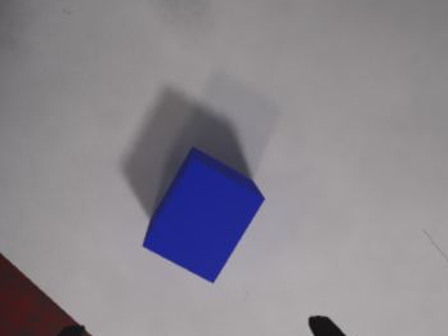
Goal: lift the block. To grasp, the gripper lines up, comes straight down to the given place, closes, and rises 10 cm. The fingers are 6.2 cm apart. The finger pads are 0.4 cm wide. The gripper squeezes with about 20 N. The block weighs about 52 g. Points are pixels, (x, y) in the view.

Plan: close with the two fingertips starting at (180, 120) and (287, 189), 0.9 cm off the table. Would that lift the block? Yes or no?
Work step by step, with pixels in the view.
Way in: clear.
Between the pads: nothing. They close 0.4 cm to the side of it.
Answer: No
